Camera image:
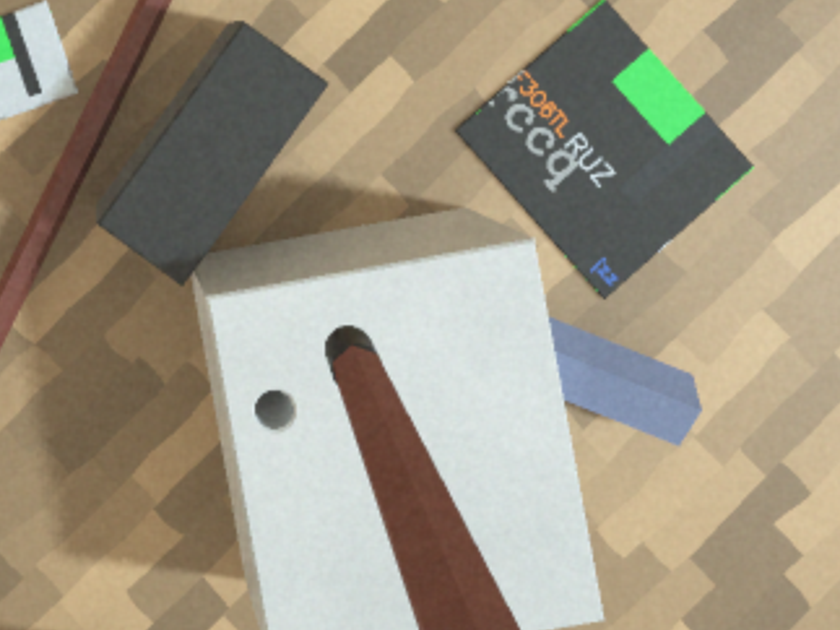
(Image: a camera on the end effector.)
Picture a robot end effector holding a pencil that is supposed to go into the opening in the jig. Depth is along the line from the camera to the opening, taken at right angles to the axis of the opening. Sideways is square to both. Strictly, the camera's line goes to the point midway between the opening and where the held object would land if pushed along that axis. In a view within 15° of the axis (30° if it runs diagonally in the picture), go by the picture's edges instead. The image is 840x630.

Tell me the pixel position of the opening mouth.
[274, 410]

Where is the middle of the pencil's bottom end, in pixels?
[348, 348]

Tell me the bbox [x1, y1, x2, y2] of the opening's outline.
[255, 391, 294, 430]

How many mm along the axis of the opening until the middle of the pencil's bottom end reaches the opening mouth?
55.5 mm

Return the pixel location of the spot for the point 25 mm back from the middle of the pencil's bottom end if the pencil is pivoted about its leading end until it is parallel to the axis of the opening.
[391, 400]

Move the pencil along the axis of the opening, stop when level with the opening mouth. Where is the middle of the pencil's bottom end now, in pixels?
[286, 273]

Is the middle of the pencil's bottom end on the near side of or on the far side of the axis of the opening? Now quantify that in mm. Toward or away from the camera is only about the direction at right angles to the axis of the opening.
21.7 mm to the near side

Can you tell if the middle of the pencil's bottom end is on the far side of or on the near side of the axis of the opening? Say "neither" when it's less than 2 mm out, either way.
Near side

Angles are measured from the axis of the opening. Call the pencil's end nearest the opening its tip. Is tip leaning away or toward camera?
away

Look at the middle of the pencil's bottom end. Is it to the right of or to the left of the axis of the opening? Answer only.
Right

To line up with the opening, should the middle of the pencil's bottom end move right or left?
Left

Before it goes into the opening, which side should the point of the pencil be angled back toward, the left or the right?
It should be angled back toward the left.

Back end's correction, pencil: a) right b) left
a

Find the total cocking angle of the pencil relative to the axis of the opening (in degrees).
8
